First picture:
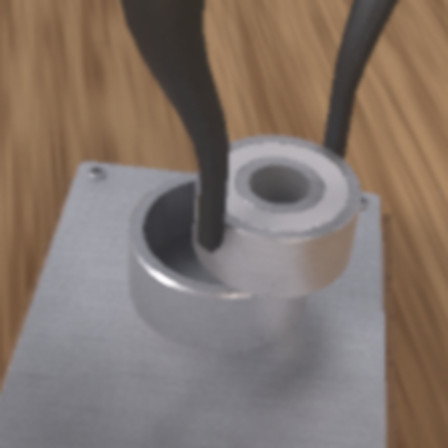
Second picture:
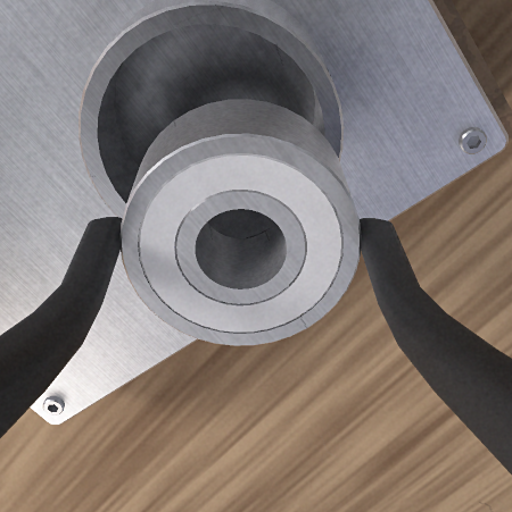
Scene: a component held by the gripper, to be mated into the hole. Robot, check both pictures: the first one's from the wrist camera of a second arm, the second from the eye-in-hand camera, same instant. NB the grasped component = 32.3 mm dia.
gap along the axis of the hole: 0.1 mm
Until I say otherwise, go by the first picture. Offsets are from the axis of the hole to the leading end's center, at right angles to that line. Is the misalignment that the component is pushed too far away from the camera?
No
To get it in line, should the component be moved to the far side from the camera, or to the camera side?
To the far side from the camera, 2.5 mm.
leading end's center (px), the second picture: (241, 203)
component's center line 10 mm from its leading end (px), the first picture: (277, 203)
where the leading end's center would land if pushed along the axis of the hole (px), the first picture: (272, 241)
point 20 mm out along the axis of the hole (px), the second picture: (204, 199)
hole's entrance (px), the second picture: (211, 142)
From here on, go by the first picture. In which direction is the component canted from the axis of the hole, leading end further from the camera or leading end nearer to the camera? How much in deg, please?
0.0 deg
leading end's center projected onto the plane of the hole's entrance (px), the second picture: (241, 202)
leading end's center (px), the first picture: (273, 241)
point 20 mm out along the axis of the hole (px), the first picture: (229, 151)
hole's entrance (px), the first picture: (223, 228)
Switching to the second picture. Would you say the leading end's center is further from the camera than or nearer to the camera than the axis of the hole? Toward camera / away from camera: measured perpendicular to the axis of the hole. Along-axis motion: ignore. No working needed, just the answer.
further
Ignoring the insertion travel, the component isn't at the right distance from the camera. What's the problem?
It's too far from the camera.
